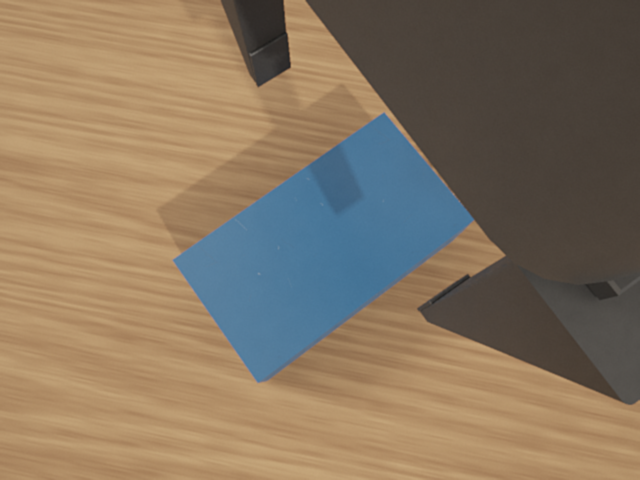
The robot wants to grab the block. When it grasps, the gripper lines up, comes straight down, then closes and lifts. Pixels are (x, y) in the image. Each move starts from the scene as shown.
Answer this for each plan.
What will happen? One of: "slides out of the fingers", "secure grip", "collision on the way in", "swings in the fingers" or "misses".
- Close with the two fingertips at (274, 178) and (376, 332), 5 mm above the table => secure grip
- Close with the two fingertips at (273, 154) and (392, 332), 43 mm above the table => misses
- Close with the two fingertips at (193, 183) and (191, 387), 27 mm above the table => slides out of the fingers
